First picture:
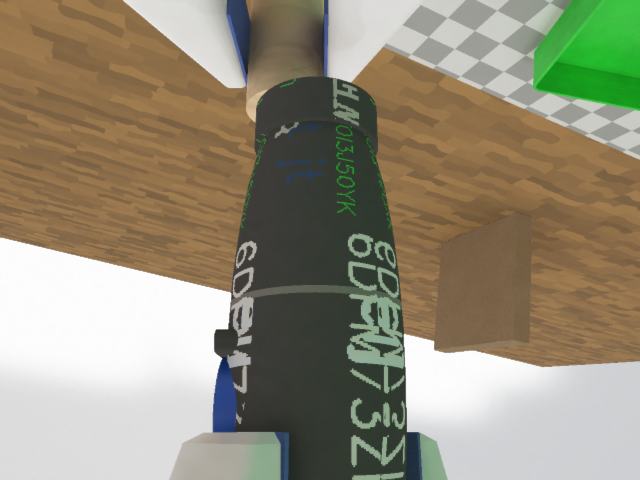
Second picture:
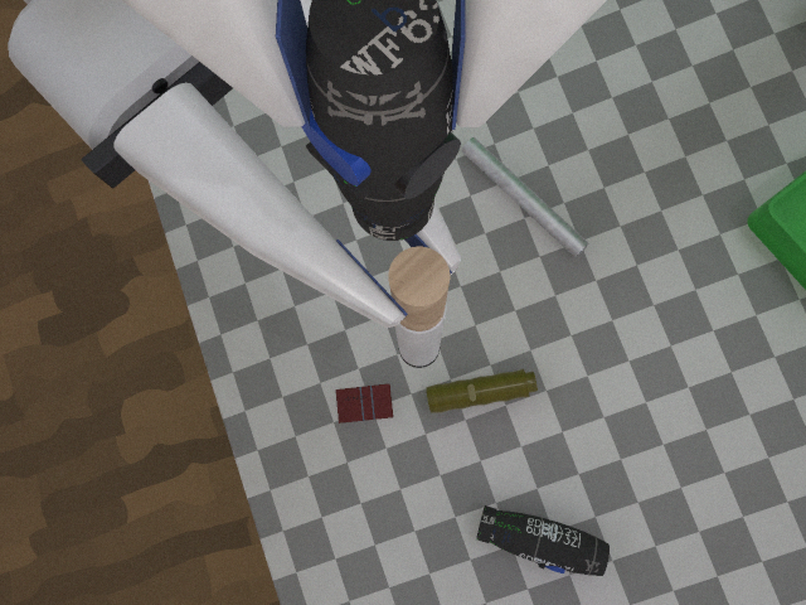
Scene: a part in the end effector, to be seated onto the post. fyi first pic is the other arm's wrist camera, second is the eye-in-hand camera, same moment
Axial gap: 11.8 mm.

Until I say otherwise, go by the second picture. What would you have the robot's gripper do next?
Move the part 6 mm to the right and 18 mm nearer to the camera. Then slide it straight on.
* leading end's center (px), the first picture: (316, 112)
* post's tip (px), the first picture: (285, 110)
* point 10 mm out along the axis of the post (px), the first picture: (284, 150)
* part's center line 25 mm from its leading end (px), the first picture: (316, 236)
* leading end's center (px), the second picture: (393, 201)
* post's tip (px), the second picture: (419, 276)
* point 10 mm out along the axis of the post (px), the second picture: (419, 266)
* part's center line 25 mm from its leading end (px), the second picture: (389, 164)
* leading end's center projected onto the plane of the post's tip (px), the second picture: (394, 216)
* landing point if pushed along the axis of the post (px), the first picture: (316, 60)
